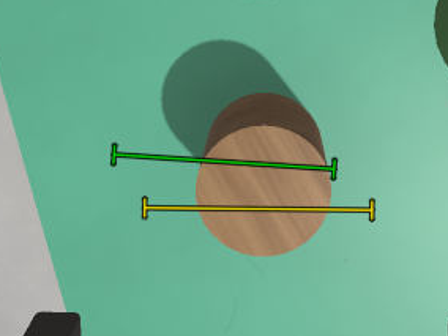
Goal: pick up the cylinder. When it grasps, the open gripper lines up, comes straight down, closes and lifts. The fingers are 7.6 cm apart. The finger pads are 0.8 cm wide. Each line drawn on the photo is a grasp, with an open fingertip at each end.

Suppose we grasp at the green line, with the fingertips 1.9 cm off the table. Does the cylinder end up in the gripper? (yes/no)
yes
